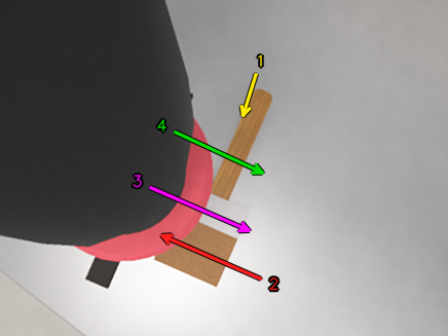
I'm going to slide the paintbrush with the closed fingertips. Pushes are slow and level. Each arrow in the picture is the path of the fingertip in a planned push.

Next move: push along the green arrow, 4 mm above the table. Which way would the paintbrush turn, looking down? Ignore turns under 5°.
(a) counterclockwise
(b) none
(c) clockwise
c
